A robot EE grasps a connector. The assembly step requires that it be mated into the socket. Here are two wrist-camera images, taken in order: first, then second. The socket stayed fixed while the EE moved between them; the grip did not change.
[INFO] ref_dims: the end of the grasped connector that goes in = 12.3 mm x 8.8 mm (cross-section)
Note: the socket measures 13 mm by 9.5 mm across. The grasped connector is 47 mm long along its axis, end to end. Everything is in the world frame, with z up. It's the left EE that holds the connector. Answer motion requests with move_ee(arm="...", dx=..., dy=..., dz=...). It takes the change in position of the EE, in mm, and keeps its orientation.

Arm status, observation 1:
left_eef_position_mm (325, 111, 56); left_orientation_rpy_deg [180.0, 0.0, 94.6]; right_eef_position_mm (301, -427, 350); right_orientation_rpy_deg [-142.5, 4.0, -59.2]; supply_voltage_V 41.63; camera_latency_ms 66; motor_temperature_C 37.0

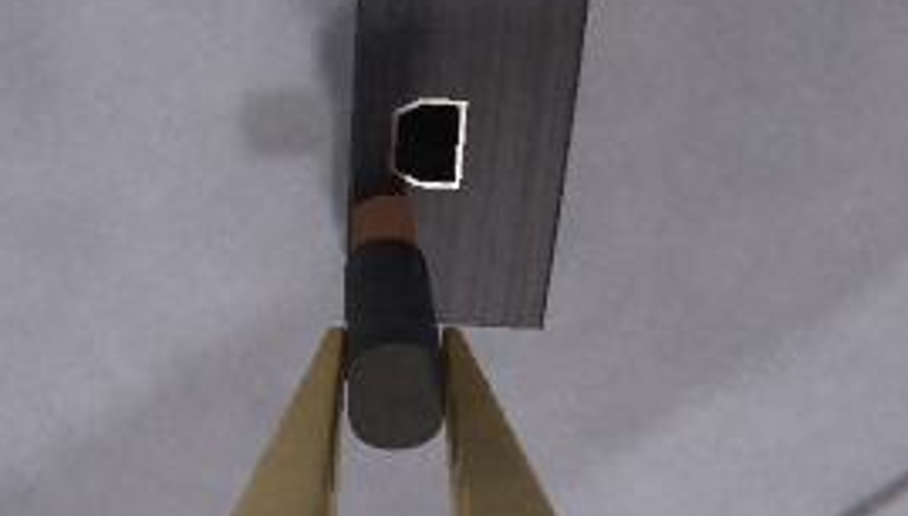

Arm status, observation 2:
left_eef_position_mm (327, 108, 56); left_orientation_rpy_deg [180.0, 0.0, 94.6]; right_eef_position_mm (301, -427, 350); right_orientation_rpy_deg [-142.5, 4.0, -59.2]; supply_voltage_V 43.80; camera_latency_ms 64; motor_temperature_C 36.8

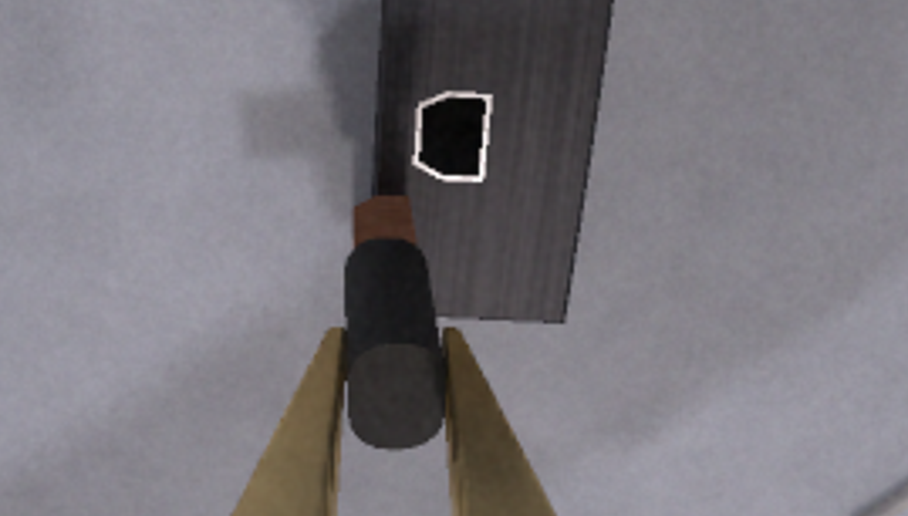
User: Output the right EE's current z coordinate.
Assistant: 350 mm
